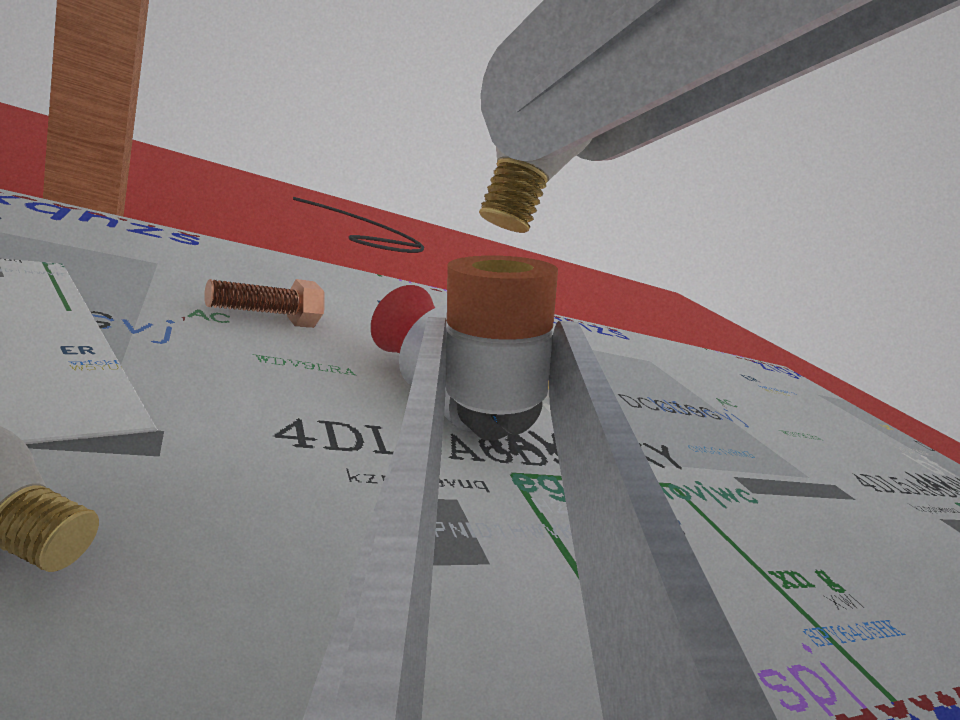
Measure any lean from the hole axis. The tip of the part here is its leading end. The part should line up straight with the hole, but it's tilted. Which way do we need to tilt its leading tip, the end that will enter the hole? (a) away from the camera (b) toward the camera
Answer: a
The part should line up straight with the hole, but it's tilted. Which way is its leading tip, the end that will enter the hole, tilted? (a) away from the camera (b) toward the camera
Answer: b
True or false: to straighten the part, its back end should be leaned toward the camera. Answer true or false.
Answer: true
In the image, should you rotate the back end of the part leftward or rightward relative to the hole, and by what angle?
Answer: Leftward, 18°
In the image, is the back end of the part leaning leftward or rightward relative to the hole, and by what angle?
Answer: Rightward, 18°
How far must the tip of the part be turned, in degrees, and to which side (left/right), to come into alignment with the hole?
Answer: 18 degrees, right
